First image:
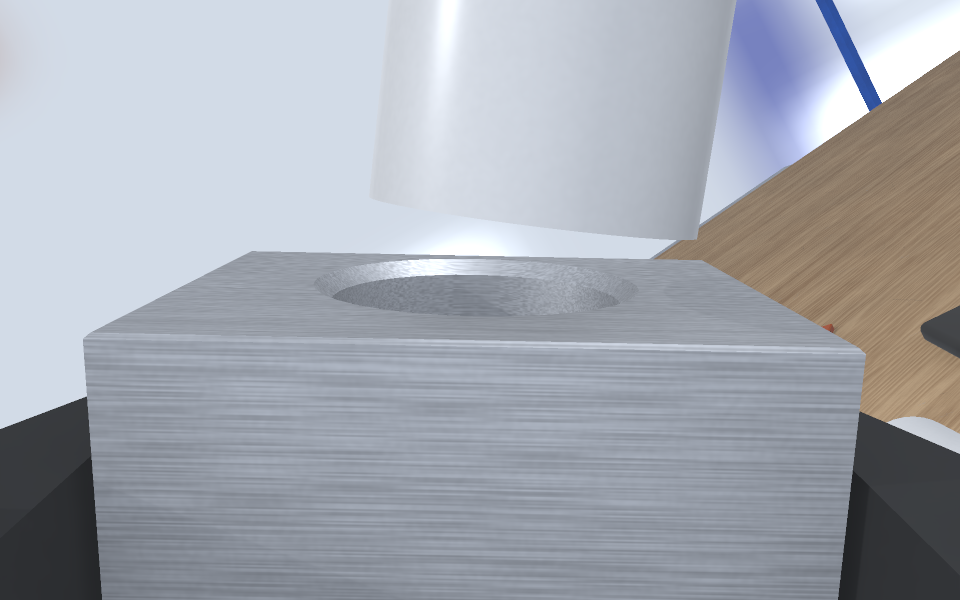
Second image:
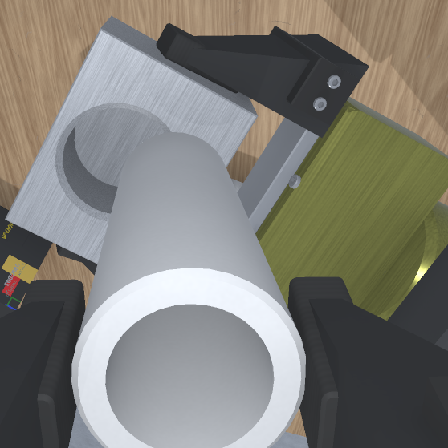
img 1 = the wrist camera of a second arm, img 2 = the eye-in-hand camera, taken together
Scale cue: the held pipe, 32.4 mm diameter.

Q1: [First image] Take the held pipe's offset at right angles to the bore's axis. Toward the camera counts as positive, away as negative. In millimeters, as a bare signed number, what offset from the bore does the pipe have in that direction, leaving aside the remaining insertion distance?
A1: 16.6
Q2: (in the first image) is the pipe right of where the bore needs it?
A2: yes
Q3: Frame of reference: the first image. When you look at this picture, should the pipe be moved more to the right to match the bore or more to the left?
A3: left
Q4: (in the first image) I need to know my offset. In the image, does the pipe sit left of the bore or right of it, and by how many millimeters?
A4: Right of it, 5.9 mm
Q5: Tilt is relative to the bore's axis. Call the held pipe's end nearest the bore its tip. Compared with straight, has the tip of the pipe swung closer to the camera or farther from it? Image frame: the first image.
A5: closer
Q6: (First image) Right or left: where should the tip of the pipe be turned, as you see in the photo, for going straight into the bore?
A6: right
